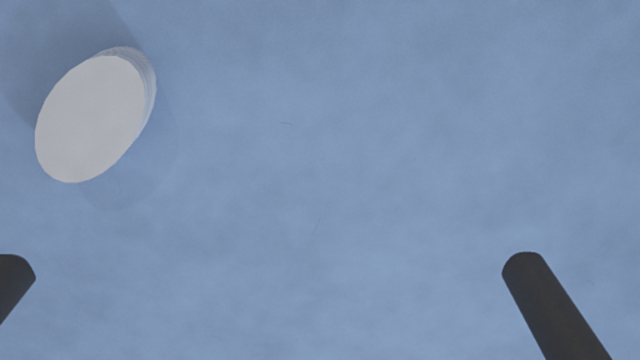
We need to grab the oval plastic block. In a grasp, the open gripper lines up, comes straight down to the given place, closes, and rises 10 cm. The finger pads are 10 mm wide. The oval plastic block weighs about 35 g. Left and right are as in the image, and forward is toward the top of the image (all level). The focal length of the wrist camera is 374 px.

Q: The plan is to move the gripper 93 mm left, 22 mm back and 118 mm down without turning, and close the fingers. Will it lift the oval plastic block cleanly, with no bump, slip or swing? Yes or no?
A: Yes

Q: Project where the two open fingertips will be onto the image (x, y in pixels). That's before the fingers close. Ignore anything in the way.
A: [14, 123] and [213, 123]
